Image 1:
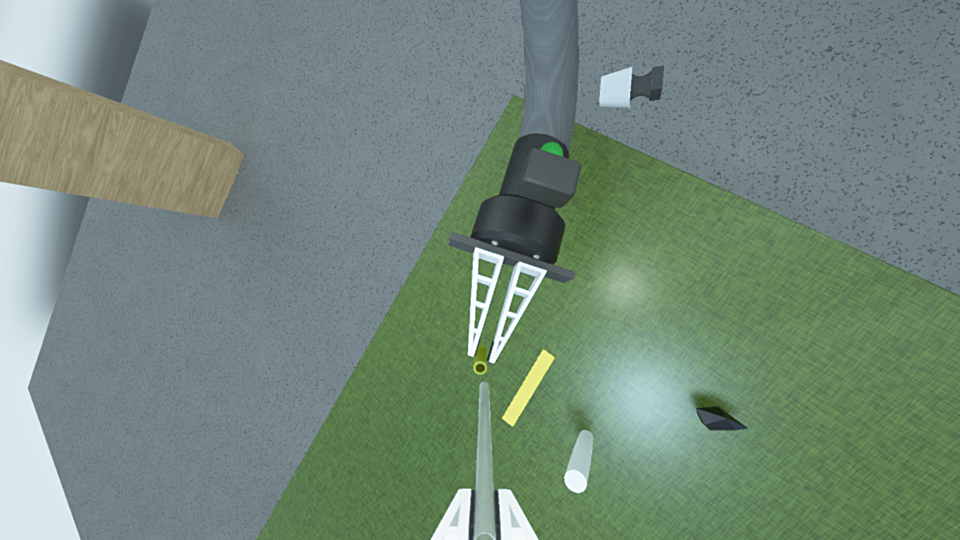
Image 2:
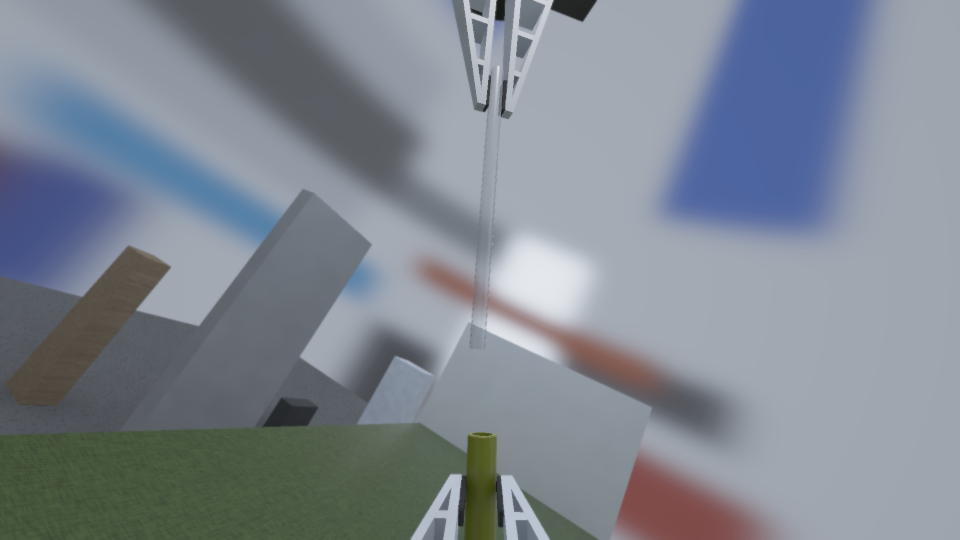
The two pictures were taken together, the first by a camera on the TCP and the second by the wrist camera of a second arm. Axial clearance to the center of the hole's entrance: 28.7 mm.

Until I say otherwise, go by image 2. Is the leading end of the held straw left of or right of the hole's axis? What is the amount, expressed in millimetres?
2.6 mm left

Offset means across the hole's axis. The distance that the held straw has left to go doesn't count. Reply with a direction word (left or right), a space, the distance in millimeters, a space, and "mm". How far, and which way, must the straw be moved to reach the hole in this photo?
right 2.6 mm

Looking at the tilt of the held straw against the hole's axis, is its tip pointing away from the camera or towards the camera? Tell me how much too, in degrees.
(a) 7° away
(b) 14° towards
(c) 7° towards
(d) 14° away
a

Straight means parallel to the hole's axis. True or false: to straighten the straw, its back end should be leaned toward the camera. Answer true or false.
false

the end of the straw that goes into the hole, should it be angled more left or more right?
right

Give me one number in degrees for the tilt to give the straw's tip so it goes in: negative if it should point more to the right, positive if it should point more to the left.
-3°

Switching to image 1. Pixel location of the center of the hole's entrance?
(480, 368)

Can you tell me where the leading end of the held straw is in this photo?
(484, 386)

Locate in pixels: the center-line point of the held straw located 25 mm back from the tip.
(484, 401)

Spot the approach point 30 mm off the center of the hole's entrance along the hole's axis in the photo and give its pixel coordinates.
(480, 387)

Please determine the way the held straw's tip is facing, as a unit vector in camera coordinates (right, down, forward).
[0.02, 0.02, 1.00]

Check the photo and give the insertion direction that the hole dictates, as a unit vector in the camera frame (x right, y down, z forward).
[0.01, -0.11, 0.99]

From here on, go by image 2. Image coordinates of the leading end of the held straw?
(477, 348)

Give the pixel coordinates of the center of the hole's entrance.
(482, 434)

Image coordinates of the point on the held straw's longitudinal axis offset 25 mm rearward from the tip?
(481, 282)

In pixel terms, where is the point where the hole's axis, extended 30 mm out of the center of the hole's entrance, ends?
(484, 345)

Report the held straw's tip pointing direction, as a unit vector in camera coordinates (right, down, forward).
[-0.07, 0.98, -0.20]

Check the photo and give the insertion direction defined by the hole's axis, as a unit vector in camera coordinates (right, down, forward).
[-0.03, 0.95, -0.32]

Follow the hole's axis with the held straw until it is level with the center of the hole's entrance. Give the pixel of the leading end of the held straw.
(474, 434)

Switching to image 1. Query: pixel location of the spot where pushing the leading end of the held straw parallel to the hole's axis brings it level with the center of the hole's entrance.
(484, 367)
